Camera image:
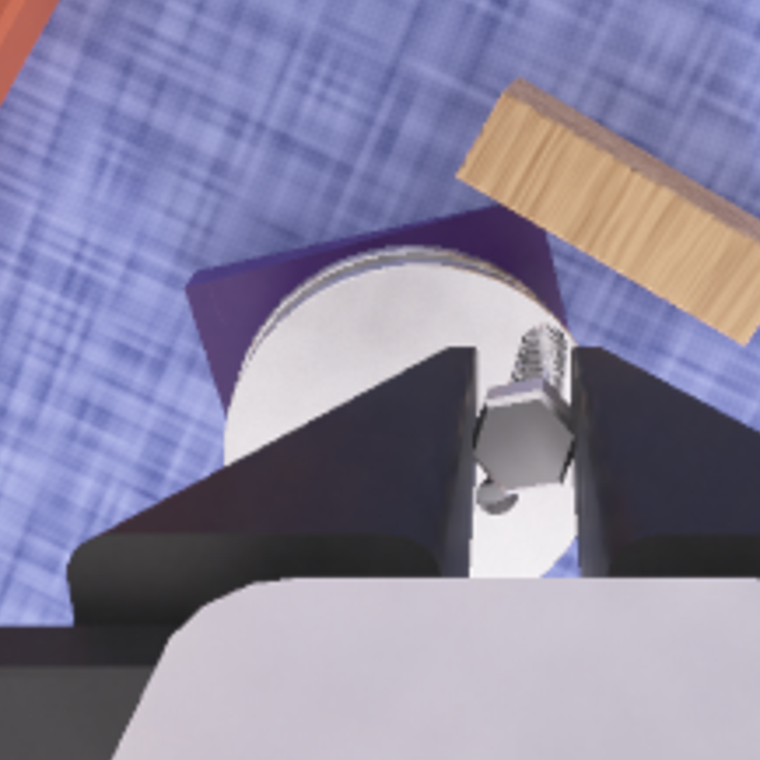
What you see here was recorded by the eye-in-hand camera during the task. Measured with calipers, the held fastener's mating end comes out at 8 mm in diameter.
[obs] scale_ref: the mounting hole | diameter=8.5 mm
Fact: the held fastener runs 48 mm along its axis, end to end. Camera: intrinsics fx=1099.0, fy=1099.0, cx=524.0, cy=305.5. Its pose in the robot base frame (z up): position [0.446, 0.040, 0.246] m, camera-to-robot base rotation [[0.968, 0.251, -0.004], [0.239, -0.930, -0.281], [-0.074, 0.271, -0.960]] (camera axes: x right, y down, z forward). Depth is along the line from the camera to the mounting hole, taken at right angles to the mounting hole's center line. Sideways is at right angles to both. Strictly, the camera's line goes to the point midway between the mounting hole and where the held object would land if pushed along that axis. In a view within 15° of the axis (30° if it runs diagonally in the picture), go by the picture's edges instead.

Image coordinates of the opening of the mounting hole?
(497, 494)

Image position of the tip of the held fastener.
(544, 346)

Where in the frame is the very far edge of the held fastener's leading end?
(554, 367)

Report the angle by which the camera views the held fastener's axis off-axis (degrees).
15°

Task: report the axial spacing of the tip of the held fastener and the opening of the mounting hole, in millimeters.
29.2 mm

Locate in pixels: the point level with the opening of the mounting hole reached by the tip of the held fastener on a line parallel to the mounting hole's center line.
(515, 308)

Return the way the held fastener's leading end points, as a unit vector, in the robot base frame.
[0.01, -0.05, -1.00]

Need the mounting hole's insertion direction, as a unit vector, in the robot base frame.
[-0.22, -0.11, -0.97]

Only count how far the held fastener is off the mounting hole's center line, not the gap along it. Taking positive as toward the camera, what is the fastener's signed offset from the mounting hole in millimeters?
+31.9 mm

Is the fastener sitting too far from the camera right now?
No

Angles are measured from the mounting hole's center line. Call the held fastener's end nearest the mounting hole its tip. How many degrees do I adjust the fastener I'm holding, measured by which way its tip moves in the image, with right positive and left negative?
-13°

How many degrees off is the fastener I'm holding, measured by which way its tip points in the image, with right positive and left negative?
13°

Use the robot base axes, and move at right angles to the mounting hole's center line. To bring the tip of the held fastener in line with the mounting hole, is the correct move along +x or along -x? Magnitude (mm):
+x, 5.6 mm
